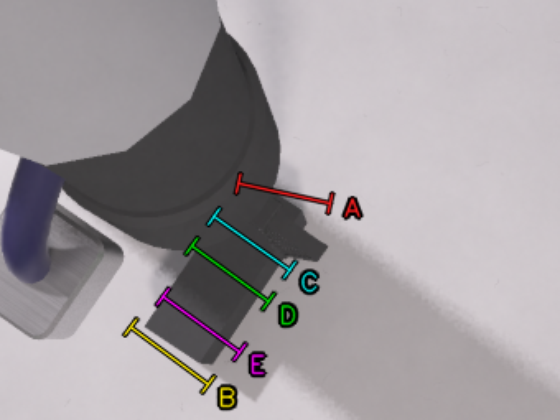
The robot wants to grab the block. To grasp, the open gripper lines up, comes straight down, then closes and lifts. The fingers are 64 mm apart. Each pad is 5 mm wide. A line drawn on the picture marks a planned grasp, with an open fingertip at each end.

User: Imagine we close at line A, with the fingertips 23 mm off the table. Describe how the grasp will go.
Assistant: A finger catches its edge, and pushes it aside.
